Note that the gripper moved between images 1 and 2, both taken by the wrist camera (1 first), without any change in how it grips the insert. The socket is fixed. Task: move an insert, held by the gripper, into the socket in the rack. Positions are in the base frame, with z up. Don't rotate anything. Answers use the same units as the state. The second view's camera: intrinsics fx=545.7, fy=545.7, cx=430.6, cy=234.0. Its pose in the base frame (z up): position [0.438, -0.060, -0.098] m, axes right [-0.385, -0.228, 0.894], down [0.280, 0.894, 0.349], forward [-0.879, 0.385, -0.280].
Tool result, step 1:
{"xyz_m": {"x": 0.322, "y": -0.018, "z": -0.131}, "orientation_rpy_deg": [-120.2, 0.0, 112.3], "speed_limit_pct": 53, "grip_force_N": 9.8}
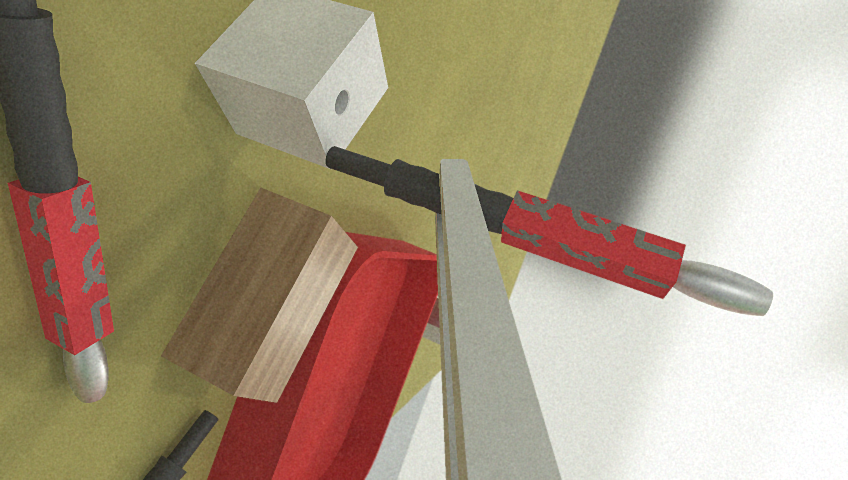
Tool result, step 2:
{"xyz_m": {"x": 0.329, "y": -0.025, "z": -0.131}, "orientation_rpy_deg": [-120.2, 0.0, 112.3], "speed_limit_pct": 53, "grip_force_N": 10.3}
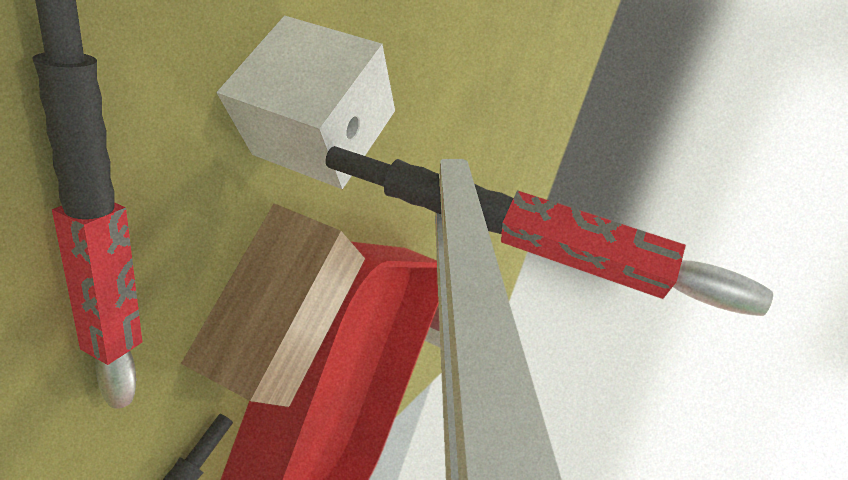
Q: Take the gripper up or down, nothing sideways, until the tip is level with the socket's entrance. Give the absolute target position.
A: {"x": 0.329, "y": -0.025, "z": -0.131}
